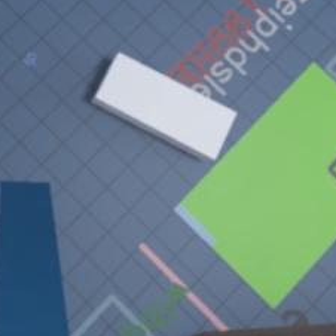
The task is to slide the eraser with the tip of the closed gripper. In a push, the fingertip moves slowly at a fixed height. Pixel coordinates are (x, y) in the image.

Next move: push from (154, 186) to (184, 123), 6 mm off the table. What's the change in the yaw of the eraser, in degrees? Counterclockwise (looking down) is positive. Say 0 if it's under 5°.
31
